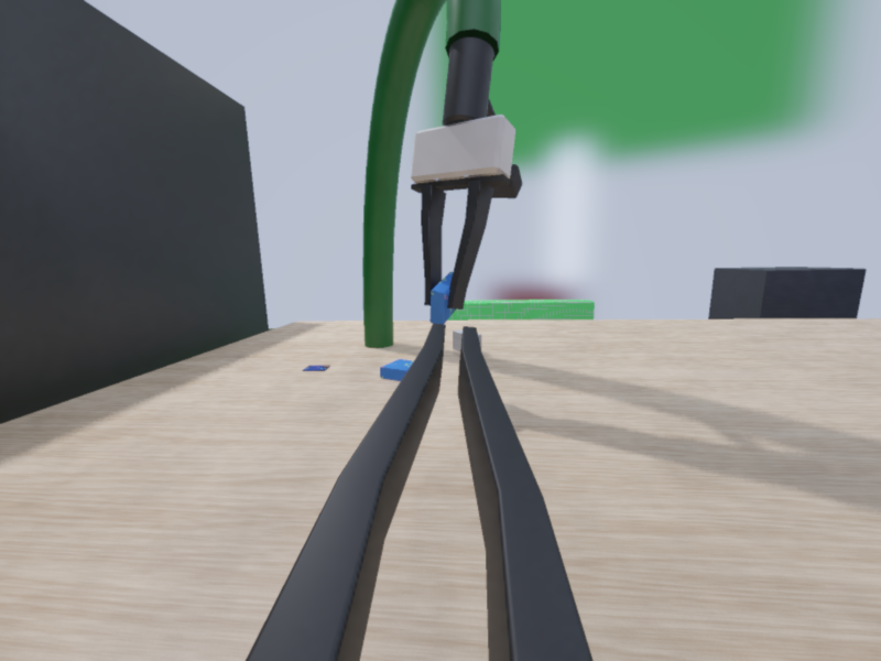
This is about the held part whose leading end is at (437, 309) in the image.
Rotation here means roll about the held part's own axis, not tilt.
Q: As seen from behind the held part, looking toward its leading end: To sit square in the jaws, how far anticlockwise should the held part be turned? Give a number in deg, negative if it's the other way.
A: -17
